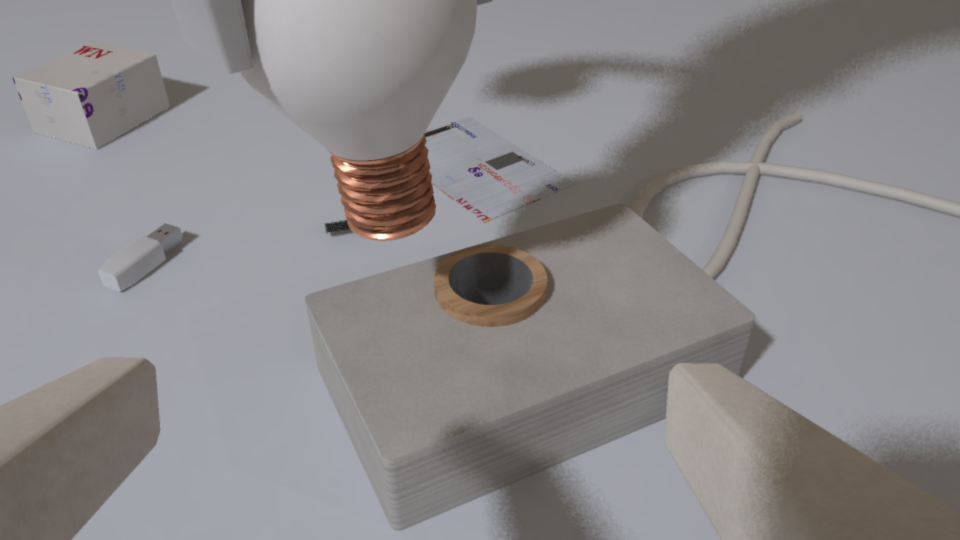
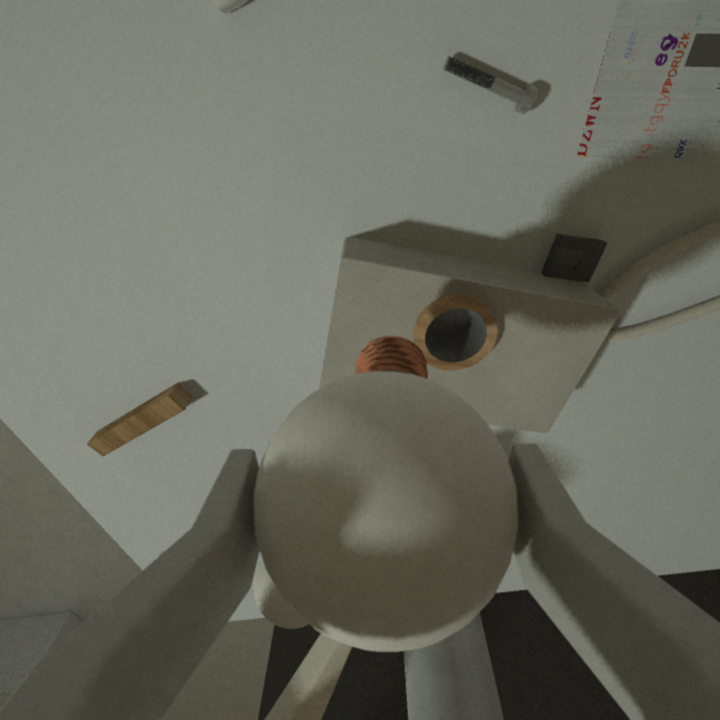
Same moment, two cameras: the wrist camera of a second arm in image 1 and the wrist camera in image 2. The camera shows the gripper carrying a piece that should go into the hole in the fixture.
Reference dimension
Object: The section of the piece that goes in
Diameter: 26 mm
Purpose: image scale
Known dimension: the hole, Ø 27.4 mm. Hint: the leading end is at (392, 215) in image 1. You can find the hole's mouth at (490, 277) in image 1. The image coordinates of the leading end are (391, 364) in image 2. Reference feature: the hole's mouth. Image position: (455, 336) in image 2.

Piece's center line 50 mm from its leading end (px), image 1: (357, 45)
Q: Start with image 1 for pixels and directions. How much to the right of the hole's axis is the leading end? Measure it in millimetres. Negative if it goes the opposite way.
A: -29
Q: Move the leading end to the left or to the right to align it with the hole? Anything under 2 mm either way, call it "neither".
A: Right
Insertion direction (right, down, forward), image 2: [0.01, -0.54, 0.84]
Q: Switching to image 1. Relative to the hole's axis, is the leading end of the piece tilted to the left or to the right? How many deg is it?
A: Right, 5°
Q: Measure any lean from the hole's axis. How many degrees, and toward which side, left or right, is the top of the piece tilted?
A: 5 degrees, left
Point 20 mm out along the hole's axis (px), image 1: (491, 226)
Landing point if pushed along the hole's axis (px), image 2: (387, 323)
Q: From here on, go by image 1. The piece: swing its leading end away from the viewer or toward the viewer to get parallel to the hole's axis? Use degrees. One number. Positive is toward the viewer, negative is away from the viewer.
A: 1
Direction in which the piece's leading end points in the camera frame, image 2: [0.10, -0.51, 0.86]
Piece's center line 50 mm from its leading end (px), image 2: (385, 464)
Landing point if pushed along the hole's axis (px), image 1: (399, 304)
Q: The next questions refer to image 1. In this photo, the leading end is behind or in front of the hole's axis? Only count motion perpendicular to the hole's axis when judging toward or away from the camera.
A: In front
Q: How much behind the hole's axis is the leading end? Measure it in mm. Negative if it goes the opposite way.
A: -12
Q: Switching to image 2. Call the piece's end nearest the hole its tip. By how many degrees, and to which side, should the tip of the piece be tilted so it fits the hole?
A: 4° to the left
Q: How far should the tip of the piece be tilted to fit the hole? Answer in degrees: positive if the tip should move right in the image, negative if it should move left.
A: -4°
